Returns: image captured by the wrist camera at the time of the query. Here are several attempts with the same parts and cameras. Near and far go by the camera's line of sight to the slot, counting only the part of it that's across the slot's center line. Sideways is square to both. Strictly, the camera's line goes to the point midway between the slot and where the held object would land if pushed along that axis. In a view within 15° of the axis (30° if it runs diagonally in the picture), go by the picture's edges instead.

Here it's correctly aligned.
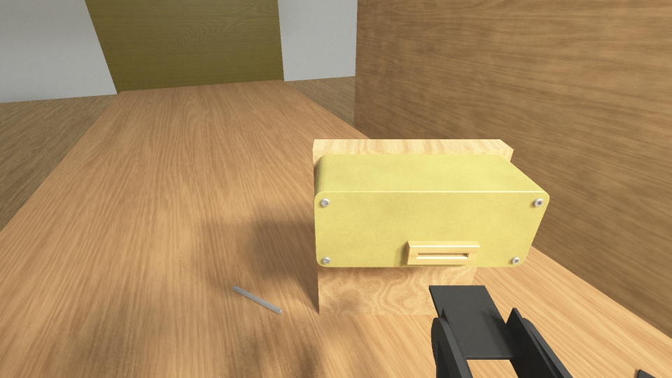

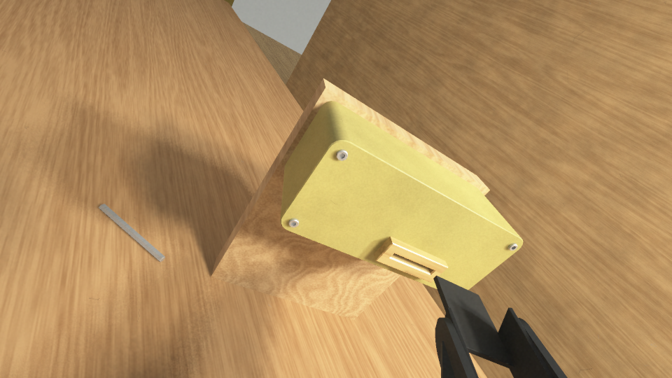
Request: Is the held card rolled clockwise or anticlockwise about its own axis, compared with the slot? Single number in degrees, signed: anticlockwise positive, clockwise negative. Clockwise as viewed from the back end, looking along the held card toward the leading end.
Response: 3
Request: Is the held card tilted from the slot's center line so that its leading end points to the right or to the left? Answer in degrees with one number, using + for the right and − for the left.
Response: 3
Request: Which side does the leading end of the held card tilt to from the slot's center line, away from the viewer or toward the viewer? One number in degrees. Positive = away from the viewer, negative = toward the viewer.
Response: 6
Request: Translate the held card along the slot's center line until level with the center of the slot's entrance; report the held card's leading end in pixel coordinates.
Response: (446, 268)

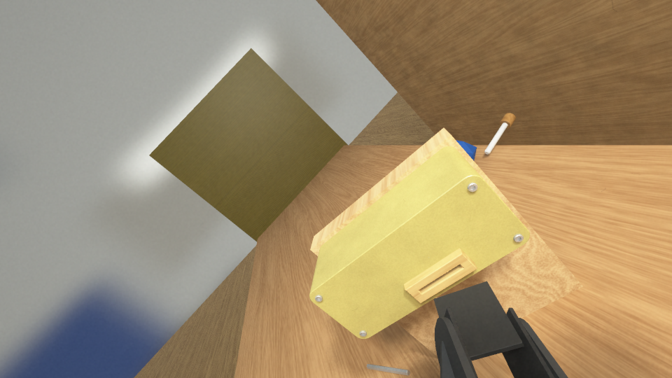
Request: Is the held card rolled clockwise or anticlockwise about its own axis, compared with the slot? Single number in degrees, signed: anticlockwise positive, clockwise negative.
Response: -17
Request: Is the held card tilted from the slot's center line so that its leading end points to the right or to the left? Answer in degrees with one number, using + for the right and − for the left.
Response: -1
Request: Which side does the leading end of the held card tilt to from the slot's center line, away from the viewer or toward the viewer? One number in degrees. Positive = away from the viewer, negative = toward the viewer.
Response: 4
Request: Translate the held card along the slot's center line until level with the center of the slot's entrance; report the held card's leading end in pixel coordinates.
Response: (452, 271)

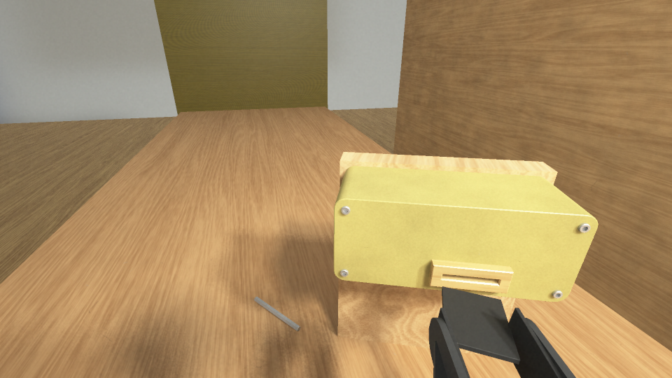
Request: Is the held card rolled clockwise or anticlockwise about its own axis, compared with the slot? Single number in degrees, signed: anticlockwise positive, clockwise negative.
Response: -2
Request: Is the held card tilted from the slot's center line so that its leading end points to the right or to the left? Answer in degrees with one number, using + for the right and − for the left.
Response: 6
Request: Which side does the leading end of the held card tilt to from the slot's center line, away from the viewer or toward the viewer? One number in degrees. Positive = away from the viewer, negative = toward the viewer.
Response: 9
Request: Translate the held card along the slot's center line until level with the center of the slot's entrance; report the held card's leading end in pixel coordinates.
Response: (467, 285)
